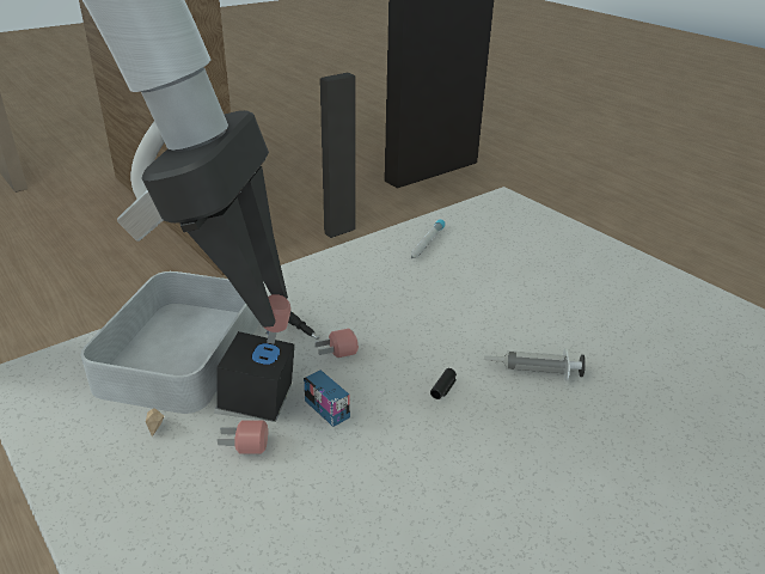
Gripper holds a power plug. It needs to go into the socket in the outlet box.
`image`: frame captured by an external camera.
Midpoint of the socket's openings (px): (266, 353)
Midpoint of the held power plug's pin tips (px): (270, 338)
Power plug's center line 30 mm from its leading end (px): (276, 310)
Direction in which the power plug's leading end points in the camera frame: [-0.26, 0.83, 0.50]
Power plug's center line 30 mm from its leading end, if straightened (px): (271, 310)
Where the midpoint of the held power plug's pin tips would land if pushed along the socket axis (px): (269, 349)

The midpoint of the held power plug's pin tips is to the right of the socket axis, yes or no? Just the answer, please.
Yes

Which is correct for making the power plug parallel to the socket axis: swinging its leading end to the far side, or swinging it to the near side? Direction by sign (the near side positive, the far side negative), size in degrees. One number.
-2

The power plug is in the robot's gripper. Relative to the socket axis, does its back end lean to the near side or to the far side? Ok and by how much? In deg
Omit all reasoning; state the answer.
Far side, 2 degrees

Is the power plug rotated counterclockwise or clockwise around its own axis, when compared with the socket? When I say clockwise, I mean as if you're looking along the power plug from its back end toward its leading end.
Counterclockwise

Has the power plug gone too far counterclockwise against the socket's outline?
Yes

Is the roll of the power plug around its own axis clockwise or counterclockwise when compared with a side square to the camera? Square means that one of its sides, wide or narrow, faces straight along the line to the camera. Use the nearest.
Counterclockwise

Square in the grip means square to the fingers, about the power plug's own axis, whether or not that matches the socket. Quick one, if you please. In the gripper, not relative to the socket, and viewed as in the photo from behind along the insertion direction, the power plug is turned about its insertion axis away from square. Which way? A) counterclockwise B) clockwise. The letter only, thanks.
A

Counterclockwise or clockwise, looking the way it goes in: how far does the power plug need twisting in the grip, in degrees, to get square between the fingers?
clockwise, 21 degrees

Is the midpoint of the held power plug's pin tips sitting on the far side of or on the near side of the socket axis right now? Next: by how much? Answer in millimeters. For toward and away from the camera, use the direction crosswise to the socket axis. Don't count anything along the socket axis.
Far side, 6.1 mm

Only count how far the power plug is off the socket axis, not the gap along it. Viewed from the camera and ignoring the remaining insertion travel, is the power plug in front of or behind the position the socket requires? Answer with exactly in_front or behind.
behind

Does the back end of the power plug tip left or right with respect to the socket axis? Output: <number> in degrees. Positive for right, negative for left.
7

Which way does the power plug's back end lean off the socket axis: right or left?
Right
